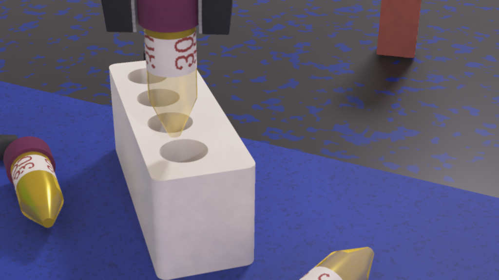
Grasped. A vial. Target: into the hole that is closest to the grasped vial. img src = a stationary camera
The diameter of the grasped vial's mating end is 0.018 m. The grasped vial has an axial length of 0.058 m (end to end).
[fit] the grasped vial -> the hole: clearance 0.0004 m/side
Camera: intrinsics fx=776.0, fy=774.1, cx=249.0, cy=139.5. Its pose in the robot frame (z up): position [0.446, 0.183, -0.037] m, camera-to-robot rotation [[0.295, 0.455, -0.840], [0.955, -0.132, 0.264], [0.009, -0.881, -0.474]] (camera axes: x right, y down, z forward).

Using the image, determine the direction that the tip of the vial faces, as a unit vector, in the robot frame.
[-0.04, 0.01, -1.00]

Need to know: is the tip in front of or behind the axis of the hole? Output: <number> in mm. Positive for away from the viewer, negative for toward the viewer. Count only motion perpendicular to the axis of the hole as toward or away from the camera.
-1.0

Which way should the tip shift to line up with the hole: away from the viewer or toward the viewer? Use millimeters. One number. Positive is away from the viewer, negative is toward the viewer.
1.0

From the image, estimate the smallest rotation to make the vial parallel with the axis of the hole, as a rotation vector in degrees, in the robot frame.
[-1, -2, 0]

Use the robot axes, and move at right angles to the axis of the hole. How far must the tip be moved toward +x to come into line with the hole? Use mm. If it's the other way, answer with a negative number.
-0.4

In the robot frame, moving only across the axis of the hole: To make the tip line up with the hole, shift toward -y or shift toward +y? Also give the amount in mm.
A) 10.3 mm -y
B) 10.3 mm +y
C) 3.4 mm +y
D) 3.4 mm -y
C
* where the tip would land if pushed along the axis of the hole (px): (175, 152)
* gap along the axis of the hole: 7.6 mm
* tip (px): (174, 134)
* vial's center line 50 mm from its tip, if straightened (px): (169, 7)
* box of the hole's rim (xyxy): [159, 139, 208, 162]
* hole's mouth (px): (183, 150)
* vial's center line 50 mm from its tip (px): (169, 9)
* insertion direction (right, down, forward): [-0.01, 0.88, 0.47]
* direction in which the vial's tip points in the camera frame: [-0.01, 0.86, 0.51]

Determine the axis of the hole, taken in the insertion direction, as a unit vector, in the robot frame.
[0.00, 0.00, -1.00]
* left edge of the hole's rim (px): (159, 151)
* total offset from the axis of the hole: 3.4 mm
